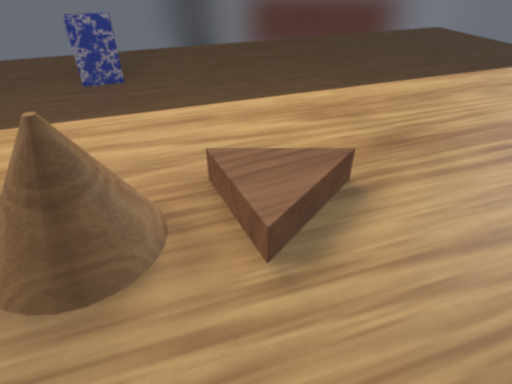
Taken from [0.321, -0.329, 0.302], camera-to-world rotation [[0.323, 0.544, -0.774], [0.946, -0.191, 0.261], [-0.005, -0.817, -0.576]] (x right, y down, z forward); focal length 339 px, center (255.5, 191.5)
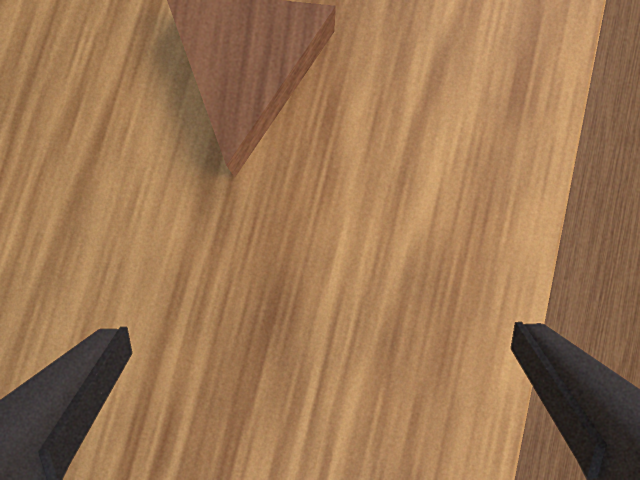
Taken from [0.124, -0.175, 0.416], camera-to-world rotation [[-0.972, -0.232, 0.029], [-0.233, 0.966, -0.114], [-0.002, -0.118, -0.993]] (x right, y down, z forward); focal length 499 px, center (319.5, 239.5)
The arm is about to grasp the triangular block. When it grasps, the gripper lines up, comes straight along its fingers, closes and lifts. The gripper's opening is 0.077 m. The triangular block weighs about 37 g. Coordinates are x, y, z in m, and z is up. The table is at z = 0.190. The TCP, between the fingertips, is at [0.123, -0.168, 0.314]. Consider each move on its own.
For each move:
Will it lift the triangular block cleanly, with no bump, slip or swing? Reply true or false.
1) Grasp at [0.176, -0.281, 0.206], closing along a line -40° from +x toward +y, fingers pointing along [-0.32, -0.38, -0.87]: false
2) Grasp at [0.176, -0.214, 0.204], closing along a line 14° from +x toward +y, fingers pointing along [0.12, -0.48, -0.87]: false
